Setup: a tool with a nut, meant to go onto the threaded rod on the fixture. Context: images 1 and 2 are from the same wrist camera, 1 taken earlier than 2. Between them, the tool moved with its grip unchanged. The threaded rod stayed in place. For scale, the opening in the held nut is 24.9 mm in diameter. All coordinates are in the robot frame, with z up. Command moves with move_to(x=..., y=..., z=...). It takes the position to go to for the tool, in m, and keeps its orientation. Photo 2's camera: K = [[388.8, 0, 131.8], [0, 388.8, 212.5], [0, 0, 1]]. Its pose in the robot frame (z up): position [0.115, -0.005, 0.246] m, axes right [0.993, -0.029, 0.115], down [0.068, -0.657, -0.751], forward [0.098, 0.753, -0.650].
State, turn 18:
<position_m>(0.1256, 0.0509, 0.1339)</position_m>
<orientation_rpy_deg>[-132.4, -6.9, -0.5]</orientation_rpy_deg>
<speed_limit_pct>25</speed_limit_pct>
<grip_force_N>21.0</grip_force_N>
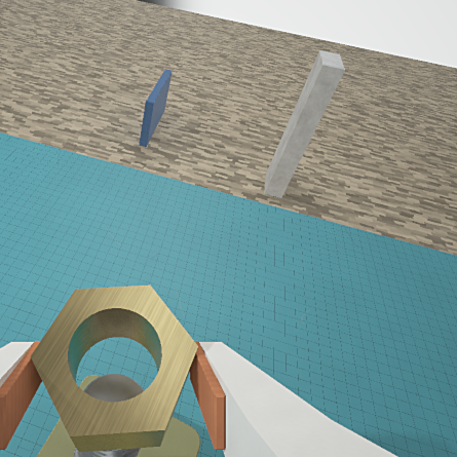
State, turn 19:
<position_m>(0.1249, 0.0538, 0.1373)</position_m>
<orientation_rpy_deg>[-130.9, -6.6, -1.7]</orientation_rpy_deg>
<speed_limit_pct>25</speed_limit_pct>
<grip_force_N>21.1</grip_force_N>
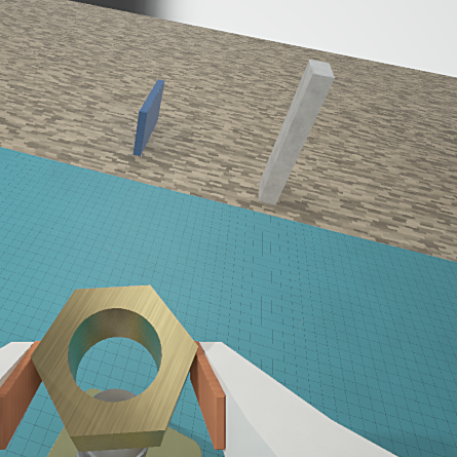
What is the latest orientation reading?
[-130.9, -6.6, -1.7]
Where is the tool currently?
(0.1249, 0.0538, 0.1373)
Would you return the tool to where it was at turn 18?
move_to(x=0.1256, y=0.0509, z=0.1339)
